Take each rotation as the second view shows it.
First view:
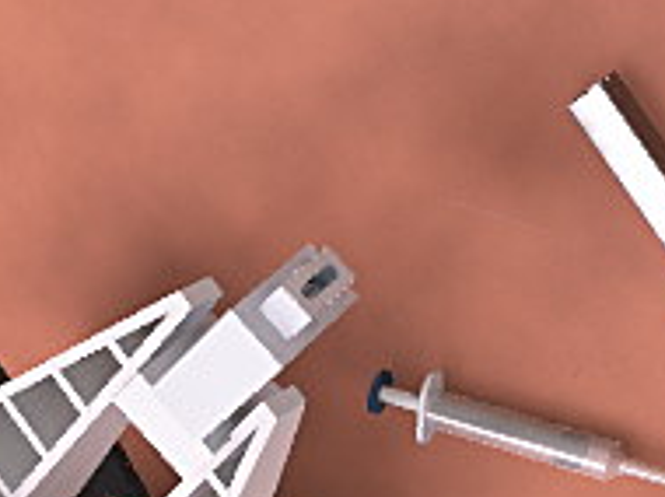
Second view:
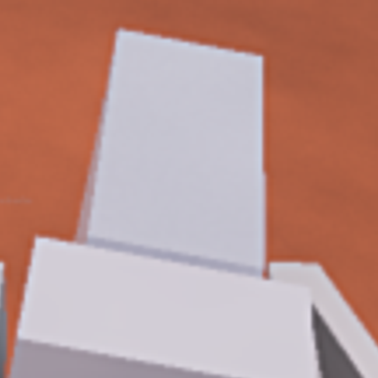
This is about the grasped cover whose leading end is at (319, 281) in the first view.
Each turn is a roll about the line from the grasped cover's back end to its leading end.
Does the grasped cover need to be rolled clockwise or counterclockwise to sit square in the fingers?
counterclockwise
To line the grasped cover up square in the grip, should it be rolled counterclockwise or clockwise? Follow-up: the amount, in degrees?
counterclockwise, 10°
